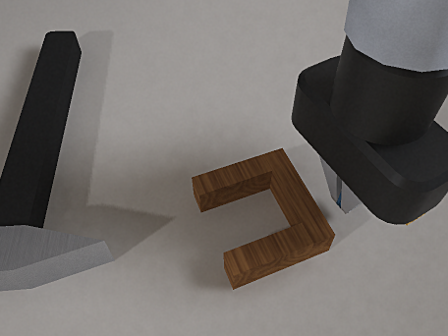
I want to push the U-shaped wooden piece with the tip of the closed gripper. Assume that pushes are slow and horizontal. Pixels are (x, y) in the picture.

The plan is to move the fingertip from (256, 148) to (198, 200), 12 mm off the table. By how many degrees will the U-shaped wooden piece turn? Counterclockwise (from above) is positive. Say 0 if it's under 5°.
20
